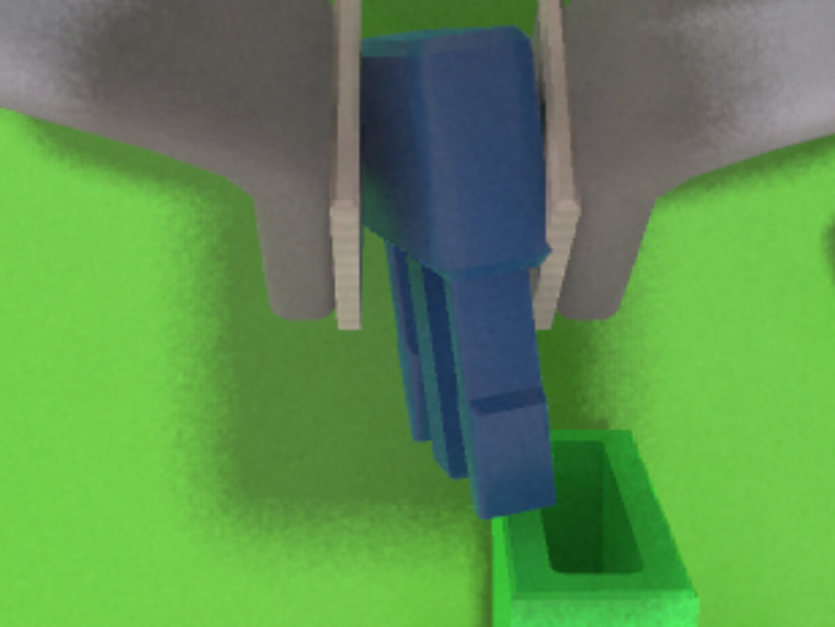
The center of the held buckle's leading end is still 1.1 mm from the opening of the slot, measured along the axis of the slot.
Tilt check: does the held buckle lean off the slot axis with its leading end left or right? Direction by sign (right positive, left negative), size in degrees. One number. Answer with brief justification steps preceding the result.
Leading end at (477, 466)
30 mm back along its center line: (428, 89)
If it were straight, that would be at (474, 86)
The difference has a component of 47.0 px left
At about 13.46 px/mm, that's 47.0 / 13.46 = 3.5 mm
Its rear end leans asin(3.5 / 30) = 7° that way, so its leading end points right
Final answer: +7
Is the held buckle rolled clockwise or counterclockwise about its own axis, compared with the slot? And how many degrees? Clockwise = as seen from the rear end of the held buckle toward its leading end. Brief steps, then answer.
Across its leading end, its midline runs from (442, 473) to (511, 459)
Matched to the slot, that would run from (441, 470) to (513, 462)
So it's rolled about 15° counterclockwise
Final answer: Counterclockwise, 15 degrees
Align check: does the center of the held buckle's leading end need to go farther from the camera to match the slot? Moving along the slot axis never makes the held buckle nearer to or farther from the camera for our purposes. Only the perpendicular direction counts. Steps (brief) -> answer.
Leading end at (477, 466), slot at (580, 499)
Gap along the axis ≈ 1.1 mm
Pushed straight in, it lands at (477, 479)
Its miss has a component of 17.7 px farther from the camera
Scale that way ≈ 5.02 px/mm
Offset = 17.7 / 5.02 = 3.5 mm
Final answer: No
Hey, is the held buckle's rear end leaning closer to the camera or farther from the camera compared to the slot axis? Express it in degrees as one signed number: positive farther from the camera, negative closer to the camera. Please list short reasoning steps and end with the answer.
If it were straight, the held buckle would be seen about 68° from end-on
It's seen about 70° from end-on
Its rear end leans 70 - 68 = 2° farther from the camera, so its leading end points closer to the camera
Final answer: +2
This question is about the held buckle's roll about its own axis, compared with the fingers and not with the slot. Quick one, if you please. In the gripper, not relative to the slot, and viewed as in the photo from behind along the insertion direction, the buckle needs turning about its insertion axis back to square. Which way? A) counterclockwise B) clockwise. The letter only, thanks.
B
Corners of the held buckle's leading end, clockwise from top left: (410, 435), (473, 422), (557, 504), (482, 520)
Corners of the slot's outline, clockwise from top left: (527, 440), (602, 439), (647, 573), (551, 574)
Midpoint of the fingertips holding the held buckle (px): (442, 232)
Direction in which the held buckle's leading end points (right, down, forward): [0.14, 0.97, 0.22]
